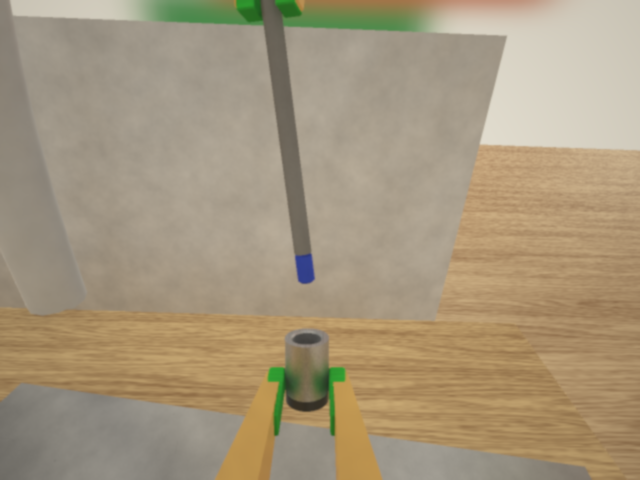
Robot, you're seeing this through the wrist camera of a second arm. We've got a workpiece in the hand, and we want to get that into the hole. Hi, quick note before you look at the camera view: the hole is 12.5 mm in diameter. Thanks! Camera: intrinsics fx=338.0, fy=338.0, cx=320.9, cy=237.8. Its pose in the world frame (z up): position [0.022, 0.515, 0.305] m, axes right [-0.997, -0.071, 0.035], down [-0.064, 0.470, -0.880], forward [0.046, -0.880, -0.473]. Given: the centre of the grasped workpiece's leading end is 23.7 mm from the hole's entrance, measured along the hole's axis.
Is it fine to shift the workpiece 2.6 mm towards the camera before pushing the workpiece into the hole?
No. Swing the workpiece's rear end 7 degrees right and 3 degrees away from the camera, pivoting on its leading end. Then make that move, and guide it straight in.

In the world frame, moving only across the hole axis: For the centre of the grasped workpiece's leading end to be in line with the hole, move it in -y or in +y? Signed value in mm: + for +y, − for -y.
2.4

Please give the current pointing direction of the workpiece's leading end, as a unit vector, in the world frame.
[-0.17, 0.28, -0.95]

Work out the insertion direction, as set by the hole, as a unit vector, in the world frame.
[-0.06, 0.34, -0.94]

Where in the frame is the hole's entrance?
[306, 337]

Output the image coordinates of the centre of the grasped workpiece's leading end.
[306, 281]

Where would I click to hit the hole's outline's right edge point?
[321, 337]

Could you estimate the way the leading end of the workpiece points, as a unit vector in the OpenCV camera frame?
[0.11, 0.97, 0.19]

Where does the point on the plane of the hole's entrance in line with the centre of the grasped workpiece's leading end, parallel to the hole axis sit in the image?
[307, 334]

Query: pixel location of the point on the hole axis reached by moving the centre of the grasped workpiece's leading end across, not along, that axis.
[306, 283]
